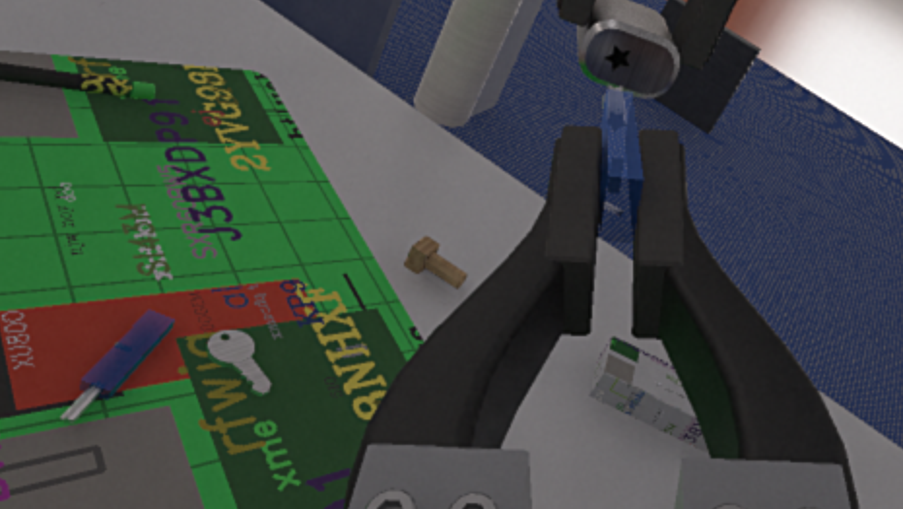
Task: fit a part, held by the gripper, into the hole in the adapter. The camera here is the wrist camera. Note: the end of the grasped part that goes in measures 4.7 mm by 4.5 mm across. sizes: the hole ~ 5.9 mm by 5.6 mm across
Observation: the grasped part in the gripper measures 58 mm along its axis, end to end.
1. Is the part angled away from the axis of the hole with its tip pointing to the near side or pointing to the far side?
Far side
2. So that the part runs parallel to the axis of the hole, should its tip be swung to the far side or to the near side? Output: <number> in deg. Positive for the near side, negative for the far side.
3
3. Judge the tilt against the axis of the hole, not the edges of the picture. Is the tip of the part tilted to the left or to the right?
The tip is tilted to the right.
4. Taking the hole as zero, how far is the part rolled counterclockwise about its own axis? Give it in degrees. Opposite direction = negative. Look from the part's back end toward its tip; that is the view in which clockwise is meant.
13
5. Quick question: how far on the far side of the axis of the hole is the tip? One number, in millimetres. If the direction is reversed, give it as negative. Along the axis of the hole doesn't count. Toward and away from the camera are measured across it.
3
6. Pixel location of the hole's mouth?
[618, 58]
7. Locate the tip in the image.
[614, 92]
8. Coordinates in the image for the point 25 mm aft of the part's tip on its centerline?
[616, 133]
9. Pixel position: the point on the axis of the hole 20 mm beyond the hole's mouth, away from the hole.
[624, 87]
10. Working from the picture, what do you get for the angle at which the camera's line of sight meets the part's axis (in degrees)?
18
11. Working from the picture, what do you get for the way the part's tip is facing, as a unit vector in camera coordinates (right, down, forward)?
[-0.03, -0.39, 0.92]
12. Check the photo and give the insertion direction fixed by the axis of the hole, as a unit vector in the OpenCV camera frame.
[-0.07, -0.43, 0.90]
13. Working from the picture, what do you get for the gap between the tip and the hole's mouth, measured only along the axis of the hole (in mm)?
13
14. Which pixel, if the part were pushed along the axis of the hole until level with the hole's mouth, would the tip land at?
[611, 73]
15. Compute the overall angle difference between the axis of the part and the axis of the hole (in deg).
3
